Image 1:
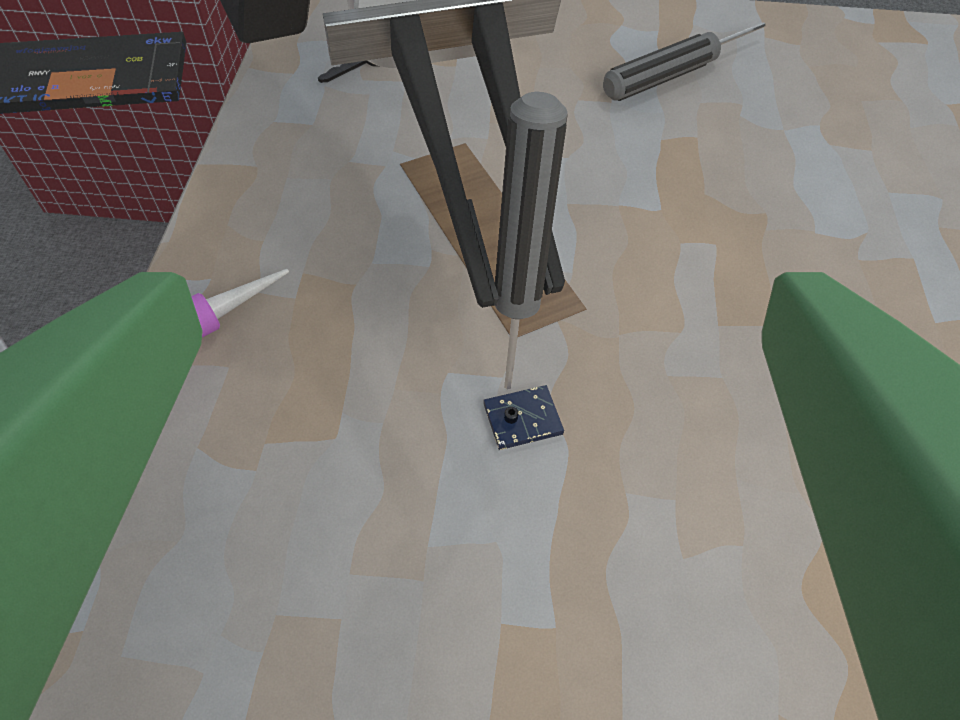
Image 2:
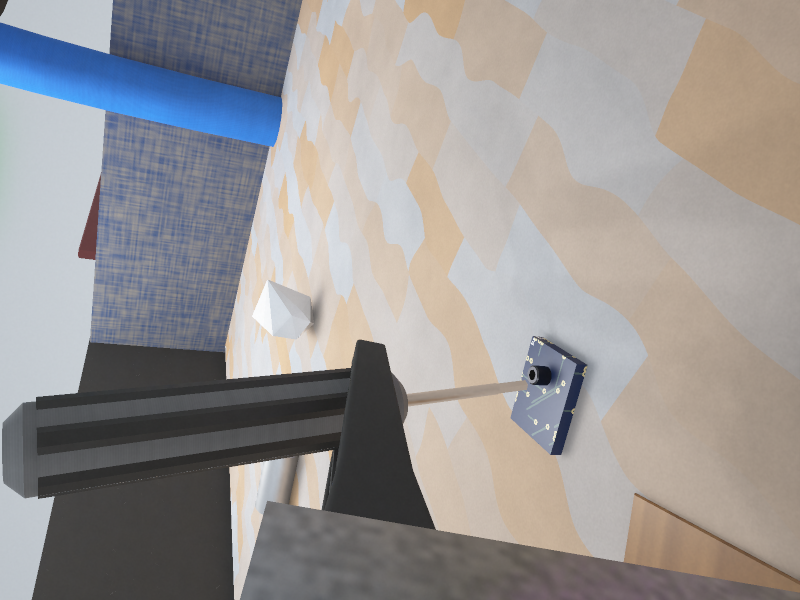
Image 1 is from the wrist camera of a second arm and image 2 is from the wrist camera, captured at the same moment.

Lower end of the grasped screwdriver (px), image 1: (507, 387)
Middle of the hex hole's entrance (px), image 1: (511, 412)
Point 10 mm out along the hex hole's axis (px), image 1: (513, 399)
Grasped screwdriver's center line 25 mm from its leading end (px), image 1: (512, 341)
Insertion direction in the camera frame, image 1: [-0.02, 0.56, 0.83]
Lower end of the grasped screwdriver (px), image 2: (524, 385)
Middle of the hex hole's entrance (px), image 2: (532, 374)
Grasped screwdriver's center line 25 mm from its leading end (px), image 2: (449, 394)
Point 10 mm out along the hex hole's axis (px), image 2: (502, 372)
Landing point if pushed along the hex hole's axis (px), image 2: (546, 386)
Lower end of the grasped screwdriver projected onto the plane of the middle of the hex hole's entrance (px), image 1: (506, 396)

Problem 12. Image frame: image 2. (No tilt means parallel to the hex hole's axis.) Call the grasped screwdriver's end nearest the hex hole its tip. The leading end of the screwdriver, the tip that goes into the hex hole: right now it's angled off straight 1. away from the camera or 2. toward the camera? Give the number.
1

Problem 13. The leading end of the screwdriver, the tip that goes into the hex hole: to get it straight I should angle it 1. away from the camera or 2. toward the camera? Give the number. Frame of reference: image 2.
2

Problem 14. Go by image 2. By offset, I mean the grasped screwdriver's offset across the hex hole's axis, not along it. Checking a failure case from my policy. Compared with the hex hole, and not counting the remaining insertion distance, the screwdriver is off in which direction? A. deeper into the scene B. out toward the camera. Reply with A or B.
B

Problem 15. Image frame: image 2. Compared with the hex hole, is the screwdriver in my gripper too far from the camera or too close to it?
It's too close to the camera.

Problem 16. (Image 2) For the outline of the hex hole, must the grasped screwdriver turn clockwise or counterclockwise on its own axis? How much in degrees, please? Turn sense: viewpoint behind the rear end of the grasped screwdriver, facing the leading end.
Can't tell exactly from this view: somewhere between 21 deg clockwise and 13 deg counterclockwise. A closer look or another angle would help.

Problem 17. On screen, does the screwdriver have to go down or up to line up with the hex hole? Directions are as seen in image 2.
Up

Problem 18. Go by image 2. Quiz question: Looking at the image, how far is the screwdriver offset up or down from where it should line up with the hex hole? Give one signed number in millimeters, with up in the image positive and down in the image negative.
-3 mm

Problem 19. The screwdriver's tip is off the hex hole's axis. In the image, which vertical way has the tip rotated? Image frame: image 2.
Up

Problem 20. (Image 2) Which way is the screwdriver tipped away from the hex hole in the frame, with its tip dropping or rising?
rising

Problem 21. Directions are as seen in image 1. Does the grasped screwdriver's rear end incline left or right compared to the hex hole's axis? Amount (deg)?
1 deg right

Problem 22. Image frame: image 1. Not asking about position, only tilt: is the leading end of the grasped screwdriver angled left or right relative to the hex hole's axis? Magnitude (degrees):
1 deg left

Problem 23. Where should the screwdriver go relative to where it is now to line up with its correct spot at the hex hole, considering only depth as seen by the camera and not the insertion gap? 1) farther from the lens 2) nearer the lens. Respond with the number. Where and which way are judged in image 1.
2

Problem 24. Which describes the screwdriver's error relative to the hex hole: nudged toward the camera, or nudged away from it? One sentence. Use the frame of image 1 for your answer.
It's nudged away from the camera.

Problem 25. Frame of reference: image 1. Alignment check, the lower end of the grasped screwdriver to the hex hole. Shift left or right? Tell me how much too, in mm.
3 mm right

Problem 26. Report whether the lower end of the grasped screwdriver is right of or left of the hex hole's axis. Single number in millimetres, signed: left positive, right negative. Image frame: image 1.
3
